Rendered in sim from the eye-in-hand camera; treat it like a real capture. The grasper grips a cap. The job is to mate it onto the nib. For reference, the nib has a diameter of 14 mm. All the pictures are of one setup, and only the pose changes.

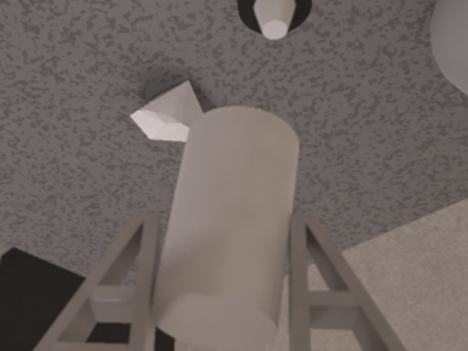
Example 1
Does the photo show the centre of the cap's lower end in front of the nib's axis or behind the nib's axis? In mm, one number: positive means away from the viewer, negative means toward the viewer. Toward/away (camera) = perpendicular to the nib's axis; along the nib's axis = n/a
6

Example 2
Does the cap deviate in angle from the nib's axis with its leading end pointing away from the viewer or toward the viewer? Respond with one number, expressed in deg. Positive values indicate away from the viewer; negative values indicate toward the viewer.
0

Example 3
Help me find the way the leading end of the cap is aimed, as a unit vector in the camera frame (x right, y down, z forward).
[0.20, -0.86, 0.47]

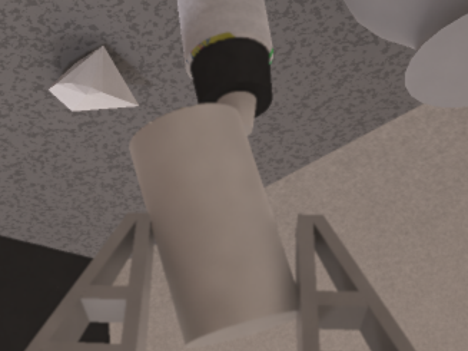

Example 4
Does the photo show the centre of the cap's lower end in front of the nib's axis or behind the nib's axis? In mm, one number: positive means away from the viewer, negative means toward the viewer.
-8

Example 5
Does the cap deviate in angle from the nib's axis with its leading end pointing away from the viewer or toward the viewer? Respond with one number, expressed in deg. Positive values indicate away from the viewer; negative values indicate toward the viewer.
-9

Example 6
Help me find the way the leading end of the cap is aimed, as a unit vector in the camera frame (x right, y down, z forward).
[-0.26, -0.93, 0.25]

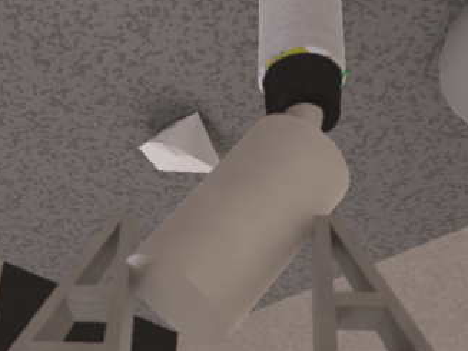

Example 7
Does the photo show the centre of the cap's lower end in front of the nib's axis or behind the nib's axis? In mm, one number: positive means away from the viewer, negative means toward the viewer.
-5

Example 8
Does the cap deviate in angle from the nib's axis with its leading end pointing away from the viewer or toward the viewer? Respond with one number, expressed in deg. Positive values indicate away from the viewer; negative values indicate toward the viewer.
8

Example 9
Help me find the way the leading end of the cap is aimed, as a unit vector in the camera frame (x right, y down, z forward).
[0.63, -0.67, 0.39]

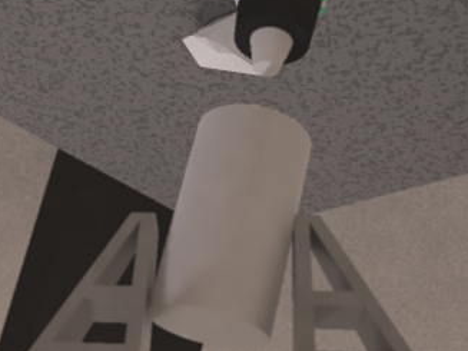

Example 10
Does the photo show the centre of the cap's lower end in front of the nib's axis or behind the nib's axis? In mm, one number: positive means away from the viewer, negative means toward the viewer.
2

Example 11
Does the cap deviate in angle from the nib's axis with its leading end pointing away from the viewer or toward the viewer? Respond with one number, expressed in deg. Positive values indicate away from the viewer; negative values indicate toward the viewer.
0

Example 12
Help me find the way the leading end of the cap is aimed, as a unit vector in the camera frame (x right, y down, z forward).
[0.26, -0.90, 0.34]

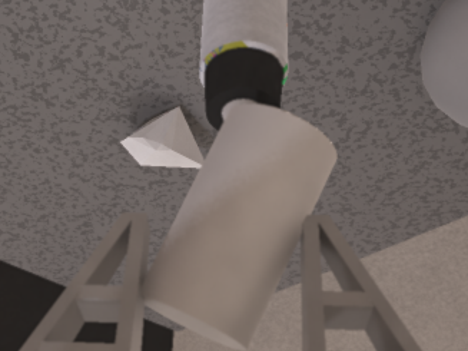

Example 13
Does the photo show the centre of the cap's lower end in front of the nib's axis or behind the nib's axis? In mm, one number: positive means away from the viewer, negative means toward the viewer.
-6

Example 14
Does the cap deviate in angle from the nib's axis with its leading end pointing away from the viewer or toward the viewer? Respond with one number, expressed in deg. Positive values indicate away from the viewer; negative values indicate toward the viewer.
-15

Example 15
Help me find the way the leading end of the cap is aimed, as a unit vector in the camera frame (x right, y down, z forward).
[0.45, -0.88, 0.16]

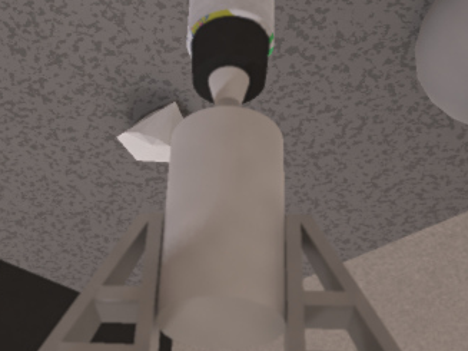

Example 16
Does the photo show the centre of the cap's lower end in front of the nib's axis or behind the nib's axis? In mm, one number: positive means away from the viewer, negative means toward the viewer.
0

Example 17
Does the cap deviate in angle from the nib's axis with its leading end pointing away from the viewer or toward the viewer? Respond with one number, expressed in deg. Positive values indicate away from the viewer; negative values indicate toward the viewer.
0

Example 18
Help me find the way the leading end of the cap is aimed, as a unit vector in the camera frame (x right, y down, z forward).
[0.08, -0.87, 0.49]

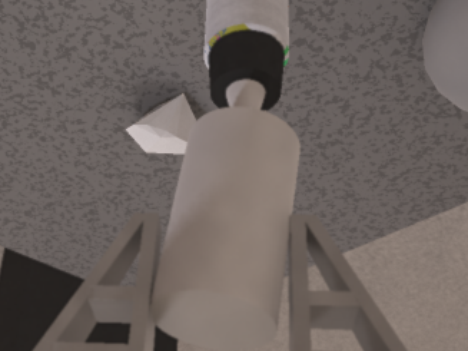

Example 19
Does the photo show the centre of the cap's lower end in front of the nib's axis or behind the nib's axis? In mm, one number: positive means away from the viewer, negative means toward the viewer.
-4

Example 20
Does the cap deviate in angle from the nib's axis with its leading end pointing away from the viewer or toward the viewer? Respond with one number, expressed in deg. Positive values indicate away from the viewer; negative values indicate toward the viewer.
3

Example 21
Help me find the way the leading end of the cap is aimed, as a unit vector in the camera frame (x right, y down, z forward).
[0.21, -0.84, 0.50]

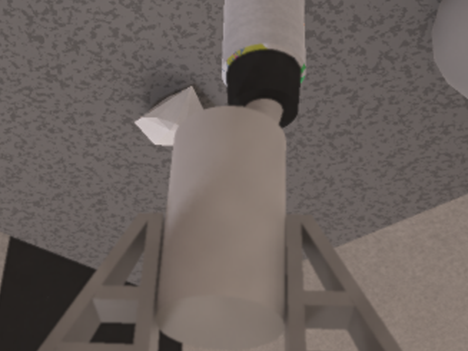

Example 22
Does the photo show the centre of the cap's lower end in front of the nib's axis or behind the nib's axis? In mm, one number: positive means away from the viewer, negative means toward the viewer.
-9

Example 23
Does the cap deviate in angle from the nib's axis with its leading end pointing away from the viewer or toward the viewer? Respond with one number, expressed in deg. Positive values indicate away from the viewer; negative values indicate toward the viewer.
3

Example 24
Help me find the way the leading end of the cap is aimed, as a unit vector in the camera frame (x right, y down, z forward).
[0.10, -0.86, 0.49]
